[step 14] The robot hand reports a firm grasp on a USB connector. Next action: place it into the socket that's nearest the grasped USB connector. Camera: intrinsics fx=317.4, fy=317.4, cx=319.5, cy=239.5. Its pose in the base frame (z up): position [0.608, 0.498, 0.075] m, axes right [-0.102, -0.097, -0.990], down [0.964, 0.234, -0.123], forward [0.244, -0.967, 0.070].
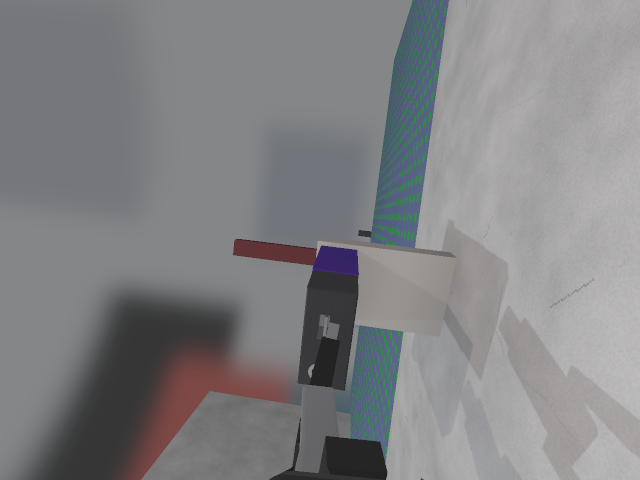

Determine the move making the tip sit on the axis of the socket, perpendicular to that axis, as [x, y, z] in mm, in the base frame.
[0.5, 0.0, 4.7]
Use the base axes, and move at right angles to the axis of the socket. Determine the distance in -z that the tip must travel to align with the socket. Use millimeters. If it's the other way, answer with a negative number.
-4.7
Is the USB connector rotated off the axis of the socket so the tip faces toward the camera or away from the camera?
toward
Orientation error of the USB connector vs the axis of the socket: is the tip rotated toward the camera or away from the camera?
toward
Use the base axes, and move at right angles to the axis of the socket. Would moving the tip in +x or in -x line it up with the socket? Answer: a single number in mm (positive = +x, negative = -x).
+0.5
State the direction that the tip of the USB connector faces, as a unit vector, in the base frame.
[-0.24, -0.97, -0.07]
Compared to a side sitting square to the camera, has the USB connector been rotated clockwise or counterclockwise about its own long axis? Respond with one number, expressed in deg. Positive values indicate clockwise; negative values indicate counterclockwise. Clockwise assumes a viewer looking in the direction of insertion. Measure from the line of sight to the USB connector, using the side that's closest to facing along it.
-2
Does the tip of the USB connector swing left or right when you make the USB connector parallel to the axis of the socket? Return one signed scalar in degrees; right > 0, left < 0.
-4
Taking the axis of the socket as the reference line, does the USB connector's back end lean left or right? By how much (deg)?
left, 4°
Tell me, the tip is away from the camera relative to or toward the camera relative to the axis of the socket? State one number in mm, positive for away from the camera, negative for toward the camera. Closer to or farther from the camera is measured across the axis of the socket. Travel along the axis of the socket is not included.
-0.6
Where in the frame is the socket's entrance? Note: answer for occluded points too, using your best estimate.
(323, 327)
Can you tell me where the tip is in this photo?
(332, 333)
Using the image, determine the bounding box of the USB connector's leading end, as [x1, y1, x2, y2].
[326, 321, 339, 344]
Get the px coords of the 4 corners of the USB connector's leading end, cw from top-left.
(329, 321), (339, 324), (336, 344), (326, 341)
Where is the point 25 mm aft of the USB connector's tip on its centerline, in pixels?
(322, 380)
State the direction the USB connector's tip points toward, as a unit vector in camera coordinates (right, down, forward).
[0.19, -0.45, 0.87]
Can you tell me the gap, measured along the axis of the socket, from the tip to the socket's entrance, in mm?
4.9 mm
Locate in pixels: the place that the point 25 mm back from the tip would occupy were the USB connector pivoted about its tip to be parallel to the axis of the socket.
(328, 368)
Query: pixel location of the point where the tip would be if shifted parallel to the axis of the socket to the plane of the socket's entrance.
(333, 327)
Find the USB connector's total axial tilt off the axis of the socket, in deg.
14°
